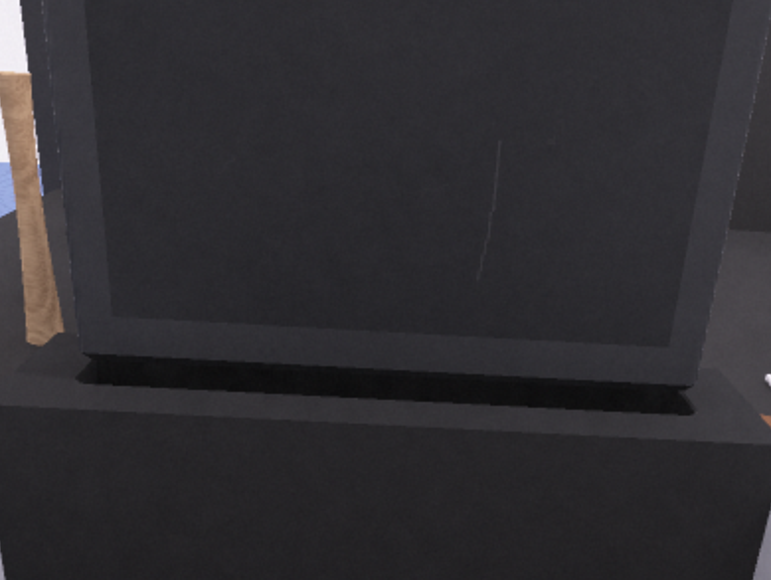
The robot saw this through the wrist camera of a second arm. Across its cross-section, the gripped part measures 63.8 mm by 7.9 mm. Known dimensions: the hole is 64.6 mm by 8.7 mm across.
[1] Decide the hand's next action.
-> It's lined up and straight, so push it straight in.
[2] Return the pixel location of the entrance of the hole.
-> (391,384)
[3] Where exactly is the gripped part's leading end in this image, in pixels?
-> (392,366)
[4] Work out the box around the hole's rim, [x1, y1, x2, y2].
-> [73, 354, 698, 415]
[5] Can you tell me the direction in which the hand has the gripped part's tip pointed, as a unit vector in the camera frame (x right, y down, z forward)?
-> [-0.06, 0.90, 0.44]
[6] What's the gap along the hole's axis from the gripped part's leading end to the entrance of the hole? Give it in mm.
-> 2.0 mm
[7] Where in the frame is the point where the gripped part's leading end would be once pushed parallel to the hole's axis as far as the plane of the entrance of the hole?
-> (391,384)
